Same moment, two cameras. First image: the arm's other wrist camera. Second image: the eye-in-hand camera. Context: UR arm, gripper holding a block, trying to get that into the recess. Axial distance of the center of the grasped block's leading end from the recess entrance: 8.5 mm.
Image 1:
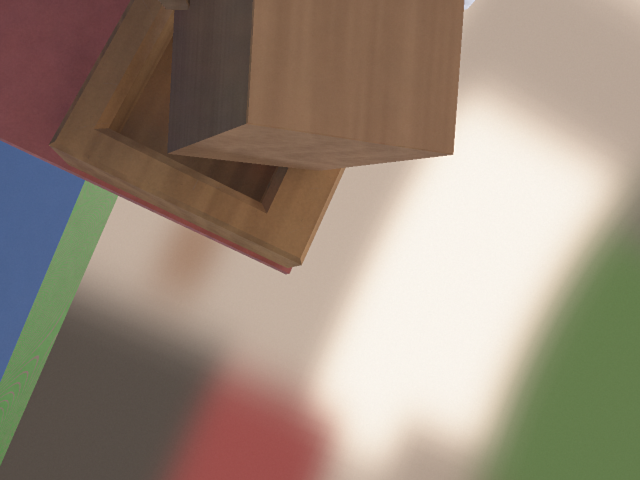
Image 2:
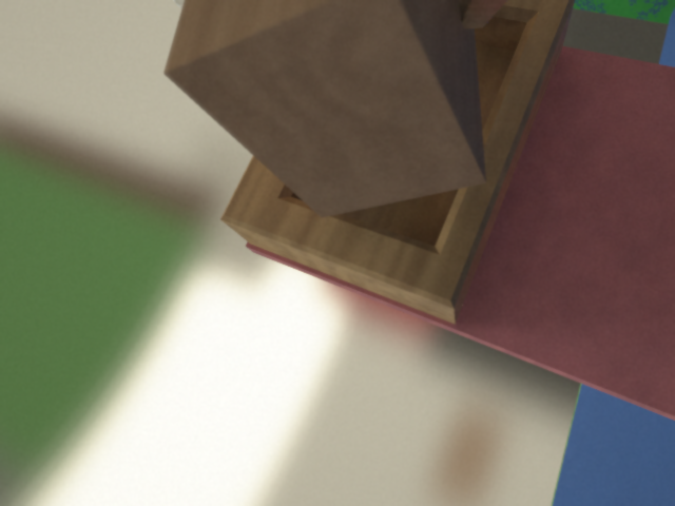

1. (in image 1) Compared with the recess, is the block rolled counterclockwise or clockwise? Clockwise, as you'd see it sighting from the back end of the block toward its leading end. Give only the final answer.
counterclockwise
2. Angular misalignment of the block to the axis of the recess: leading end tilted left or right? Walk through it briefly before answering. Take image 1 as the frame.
Leading end at [255, 25]
10 mm back along its center line: [274, 10]
If it were straight, that would be at [261, 1]
The difference has a component of 14.7 px right
At about 5.19 px/mm, that's 14.7 / 5.19 = 2.8 mm
Its back end leans asin(2.8 / 10) = 16° that way, so its leading end points left
So: left
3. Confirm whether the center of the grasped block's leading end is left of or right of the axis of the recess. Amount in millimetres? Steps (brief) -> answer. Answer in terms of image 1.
Leading end at [255, 25], recess at [246, 48]
Gap along the axis ≈ 8.5 mm
Pushed straight in, it lands at [251, 43]
Its miss has a component of 3.8 px right
Scale that way ≈ 4.46 px/mm
Offset = 3.8 / 4.46 = 0.9 mm
So: 0.9 mm right
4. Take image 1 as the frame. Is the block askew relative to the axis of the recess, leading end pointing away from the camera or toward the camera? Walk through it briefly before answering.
Leading end at [255, 25]
10 mm back along its center line: [274, 10]
If it were straight, that would be at [261, 1]
The difference has a component of 3.9 px toward the camera
At about 4.77 px/mm, that's 3.9 / 4.77 = 0.8 mm
Its back end leans asin(0.8 / 10) = 5° that way, so its leading end points away from the camera
So: away
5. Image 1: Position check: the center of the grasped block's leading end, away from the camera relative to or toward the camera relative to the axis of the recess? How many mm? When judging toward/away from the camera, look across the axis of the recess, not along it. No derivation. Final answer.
1.6 mm away
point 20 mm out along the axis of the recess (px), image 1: [256, 3]
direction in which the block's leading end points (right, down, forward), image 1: [-0.47, -0.06, 0.88]
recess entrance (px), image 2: [408, 104]
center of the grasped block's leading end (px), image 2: [399, 88]
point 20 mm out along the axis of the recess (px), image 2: [398, 47]
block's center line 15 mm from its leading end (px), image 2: [370, 39]
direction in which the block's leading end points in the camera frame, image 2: [0.47, 0.41, 0.78]
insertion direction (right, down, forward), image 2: [0.23, 0.31, 0.92]
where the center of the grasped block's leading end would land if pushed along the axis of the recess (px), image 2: [403, 110]
